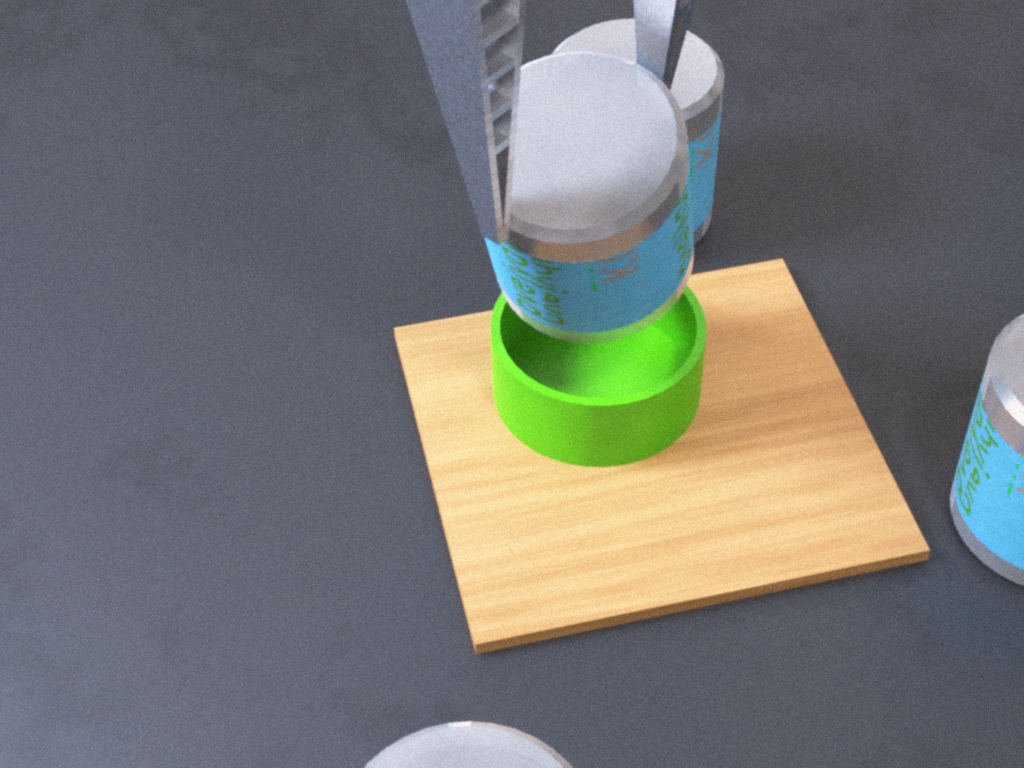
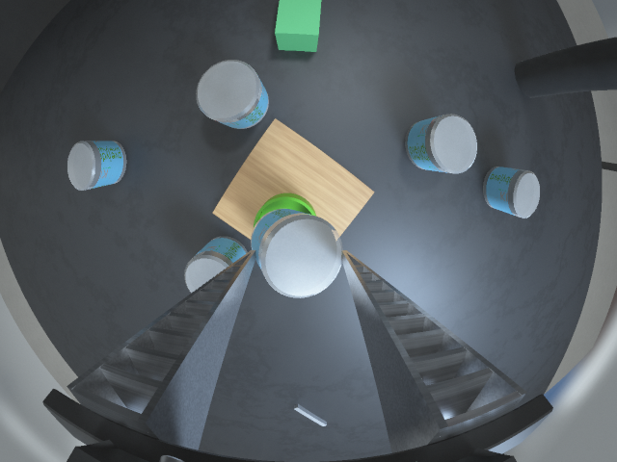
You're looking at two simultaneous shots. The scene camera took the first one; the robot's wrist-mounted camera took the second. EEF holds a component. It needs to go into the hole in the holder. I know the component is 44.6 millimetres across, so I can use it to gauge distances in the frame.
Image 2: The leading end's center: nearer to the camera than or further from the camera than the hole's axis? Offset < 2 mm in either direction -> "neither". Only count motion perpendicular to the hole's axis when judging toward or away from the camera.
further

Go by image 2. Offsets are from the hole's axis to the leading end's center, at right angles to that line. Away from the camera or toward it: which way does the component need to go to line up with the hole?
toward

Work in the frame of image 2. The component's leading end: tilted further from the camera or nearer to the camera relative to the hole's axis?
further

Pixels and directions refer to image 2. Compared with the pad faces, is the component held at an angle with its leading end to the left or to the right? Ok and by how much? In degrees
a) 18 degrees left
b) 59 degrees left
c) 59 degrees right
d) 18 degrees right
a

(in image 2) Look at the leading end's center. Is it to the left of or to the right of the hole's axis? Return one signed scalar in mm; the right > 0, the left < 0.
-0.5

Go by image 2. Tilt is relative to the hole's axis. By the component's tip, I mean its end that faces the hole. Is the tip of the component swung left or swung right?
It's swung left.
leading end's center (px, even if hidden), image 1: (594,257)
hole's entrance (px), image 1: (598,324)
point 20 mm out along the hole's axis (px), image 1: (599,262)
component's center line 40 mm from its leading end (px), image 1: (577,163)
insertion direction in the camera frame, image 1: [0.02, 0.67, 0.74]
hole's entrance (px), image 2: (285,229)
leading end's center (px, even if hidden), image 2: (282,240)
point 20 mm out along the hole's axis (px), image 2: (284,237)
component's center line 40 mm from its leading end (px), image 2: (300,254)
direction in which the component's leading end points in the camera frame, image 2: [-0.31, -0.14, 0.94]
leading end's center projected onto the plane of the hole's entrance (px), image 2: (284,232)
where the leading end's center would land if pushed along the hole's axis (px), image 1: (593,317)

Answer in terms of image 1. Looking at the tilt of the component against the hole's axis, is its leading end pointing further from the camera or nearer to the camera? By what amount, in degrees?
further, 19 degrees

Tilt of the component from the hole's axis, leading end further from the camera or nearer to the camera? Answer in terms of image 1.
further
